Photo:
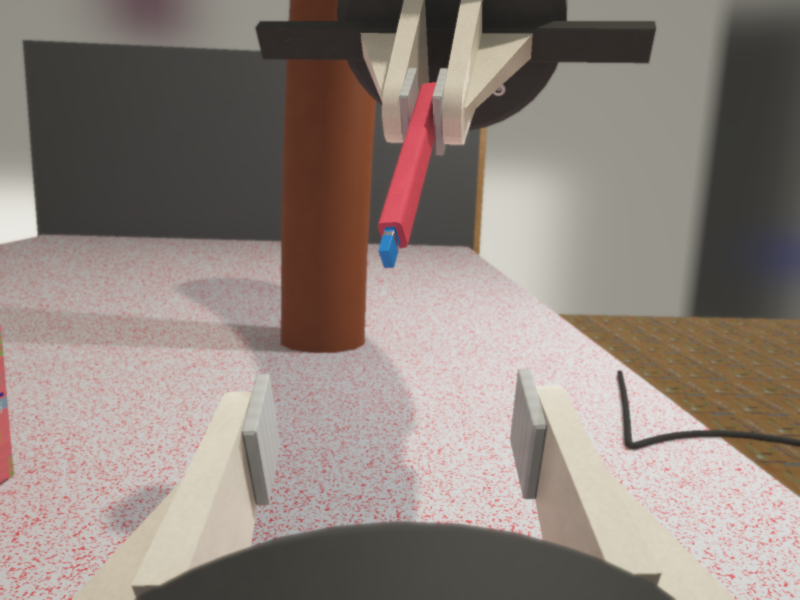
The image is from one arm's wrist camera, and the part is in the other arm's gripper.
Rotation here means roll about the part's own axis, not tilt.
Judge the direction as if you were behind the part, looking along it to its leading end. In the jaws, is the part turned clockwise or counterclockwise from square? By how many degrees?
9° clockwise
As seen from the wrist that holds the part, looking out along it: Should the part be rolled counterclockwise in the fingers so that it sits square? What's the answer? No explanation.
yes
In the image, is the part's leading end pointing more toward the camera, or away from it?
toward
